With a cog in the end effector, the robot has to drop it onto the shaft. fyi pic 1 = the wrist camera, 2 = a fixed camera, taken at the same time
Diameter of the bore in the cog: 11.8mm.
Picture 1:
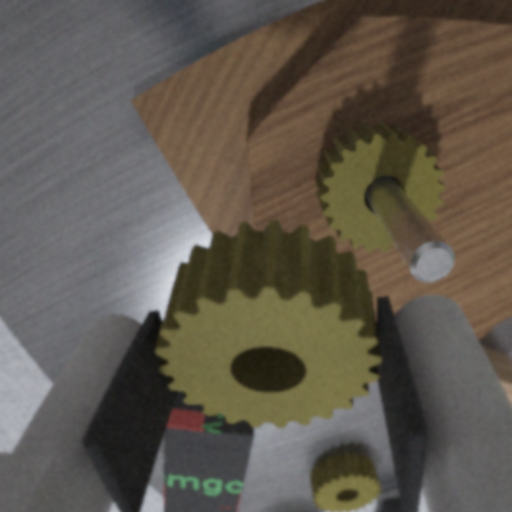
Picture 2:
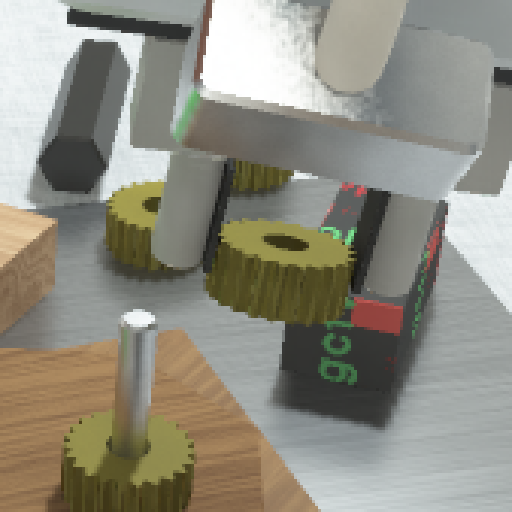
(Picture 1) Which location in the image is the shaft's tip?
(434, 264)

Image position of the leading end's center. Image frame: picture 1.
(271, 302)

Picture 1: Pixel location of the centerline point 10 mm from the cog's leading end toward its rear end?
(269, 347)

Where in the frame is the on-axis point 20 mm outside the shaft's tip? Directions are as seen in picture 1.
(473, 321)

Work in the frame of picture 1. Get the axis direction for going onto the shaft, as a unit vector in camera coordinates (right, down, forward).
[-0.18, -0.52, 0.83]

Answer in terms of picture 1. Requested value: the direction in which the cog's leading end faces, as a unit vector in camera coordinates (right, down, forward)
[-0.08, -0.70, 0.71]

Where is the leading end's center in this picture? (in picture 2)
(273, 298)

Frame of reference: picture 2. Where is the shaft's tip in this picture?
(139, 318)

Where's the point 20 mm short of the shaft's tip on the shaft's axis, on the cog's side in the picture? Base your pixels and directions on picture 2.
(145, 250)

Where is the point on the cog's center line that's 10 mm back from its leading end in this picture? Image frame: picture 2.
(281, 261)

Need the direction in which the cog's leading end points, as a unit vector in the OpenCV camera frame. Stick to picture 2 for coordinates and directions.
[-0.11, 0.90, 0.42]

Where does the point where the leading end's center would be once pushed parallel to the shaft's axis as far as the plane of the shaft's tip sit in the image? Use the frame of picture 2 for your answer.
(270, 326)

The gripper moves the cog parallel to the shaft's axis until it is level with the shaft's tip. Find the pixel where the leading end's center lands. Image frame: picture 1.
(269, 279)

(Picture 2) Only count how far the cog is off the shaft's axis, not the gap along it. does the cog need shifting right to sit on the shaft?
no

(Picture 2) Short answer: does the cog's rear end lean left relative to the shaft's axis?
no

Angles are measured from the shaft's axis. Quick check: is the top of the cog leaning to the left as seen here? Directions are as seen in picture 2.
No.

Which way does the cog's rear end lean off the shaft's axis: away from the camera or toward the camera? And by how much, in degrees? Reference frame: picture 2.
away, 12 degrees

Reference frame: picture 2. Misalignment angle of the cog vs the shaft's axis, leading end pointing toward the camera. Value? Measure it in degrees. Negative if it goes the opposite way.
12

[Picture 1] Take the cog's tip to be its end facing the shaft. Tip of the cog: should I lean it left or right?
Left.

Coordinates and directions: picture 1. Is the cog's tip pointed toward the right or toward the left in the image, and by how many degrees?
Toward the right, 9°
